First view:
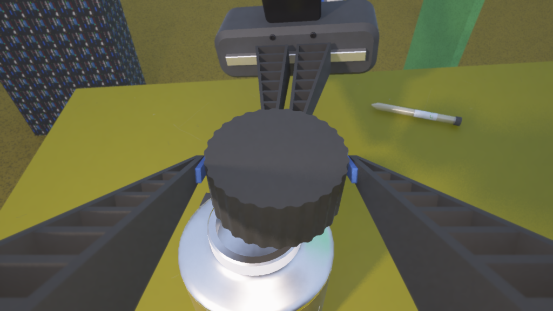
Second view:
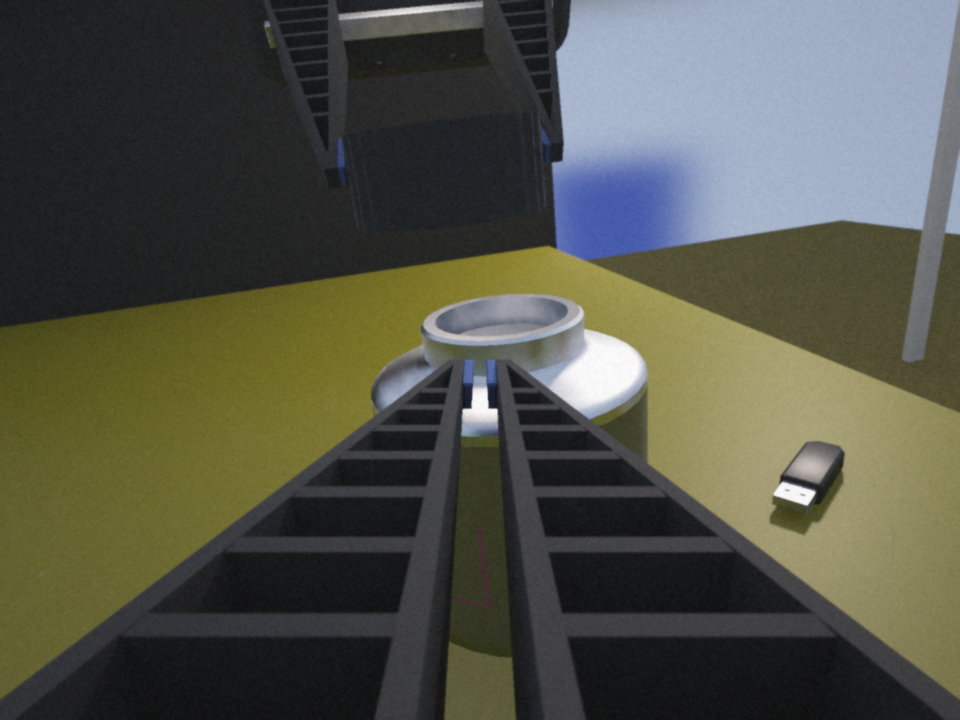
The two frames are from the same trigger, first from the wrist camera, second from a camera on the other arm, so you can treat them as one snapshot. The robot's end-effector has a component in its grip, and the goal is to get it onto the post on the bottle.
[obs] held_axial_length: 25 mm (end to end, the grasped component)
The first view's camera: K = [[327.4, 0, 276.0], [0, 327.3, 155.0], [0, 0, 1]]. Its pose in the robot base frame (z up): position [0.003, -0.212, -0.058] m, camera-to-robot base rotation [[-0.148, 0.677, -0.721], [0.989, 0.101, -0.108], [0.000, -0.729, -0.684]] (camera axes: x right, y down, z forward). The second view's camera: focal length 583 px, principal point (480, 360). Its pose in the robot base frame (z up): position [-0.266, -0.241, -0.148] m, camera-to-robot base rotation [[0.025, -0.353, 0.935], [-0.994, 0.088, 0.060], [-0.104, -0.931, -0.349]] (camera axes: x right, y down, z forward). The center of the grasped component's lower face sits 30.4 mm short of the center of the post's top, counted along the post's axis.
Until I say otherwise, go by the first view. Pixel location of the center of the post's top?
(255, 220)
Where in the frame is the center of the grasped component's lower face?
(276, 192)
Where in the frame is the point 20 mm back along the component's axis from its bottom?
(276, 159)
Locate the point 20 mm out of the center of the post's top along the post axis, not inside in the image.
(253, 195)
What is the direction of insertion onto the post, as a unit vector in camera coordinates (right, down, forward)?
[0.00, 0.73, 0.68]
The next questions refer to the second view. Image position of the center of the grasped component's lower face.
(452, 215)
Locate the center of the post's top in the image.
(500, 314)
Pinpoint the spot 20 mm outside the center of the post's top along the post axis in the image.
(494, 249)
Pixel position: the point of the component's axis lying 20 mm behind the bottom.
(443, 143)
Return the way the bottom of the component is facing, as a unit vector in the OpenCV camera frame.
[0.11, 0.93, 0.34]
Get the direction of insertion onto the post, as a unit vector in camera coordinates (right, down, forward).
[0.10, 0.93, 0.35]
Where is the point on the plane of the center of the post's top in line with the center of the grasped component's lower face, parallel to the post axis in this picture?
(463, 313)
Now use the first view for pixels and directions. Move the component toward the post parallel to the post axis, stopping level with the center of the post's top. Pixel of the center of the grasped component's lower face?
(276, 231)
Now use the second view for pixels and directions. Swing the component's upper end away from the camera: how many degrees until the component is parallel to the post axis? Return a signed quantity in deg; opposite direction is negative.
-1
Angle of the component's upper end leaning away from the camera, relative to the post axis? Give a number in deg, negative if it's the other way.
1
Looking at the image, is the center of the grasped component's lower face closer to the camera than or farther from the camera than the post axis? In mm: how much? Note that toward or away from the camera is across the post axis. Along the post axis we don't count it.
farther, 5 mm
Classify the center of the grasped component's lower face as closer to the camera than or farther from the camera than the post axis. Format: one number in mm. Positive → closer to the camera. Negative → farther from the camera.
-5
